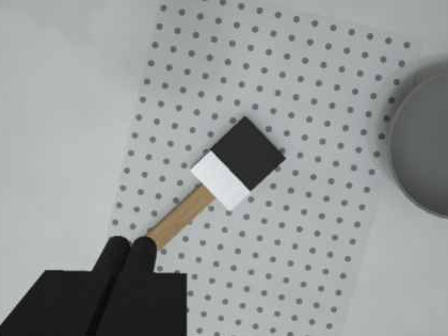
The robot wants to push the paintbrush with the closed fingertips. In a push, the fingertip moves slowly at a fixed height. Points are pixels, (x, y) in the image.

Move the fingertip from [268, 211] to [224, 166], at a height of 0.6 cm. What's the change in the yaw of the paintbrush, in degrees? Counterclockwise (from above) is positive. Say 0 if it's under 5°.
19
